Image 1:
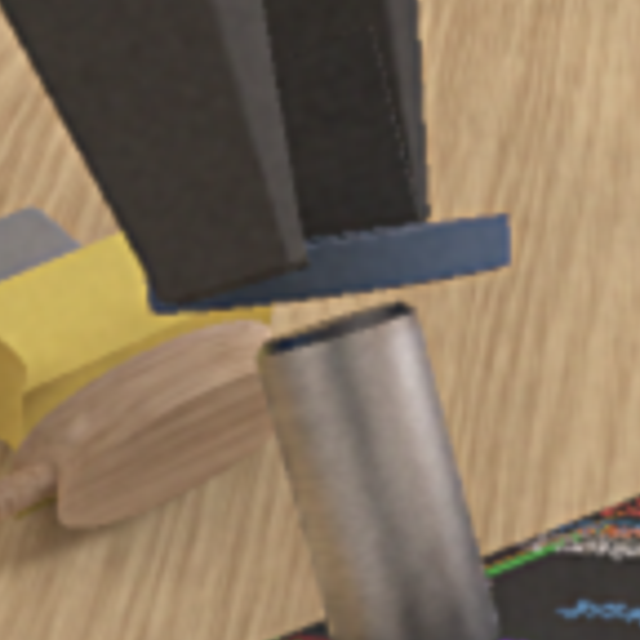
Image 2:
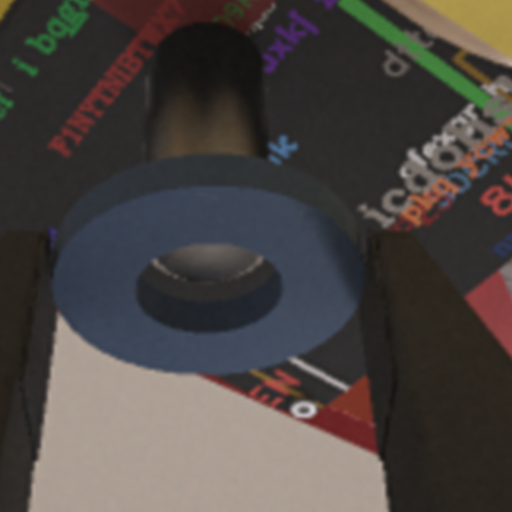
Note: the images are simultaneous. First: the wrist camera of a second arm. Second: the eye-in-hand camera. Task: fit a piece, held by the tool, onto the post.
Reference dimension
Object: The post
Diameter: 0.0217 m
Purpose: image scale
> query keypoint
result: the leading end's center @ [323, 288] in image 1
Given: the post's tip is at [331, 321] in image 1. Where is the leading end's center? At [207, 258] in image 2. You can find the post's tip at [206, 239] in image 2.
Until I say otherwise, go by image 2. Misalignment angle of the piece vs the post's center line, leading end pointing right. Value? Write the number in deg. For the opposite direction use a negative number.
-2
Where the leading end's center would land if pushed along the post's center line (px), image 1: [331, 320]
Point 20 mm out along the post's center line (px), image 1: [292, 174]
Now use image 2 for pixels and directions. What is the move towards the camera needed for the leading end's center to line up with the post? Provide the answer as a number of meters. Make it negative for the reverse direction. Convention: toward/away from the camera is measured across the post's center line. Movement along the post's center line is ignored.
0.000
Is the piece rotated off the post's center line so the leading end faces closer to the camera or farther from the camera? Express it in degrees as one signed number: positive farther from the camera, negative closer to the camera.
-10
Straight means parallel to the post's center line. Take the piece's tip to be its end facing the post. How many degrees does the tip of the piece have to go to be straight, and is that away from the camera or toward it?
10°, away from the camera
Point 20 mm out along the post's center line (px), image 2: [206, 330]
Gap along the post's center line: 0.004 m
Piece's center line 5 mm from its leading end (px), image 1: [320, 250]
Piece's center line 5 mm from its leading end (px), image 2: [208, 284]
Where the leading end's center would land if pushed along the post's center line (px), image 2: [207, 239]
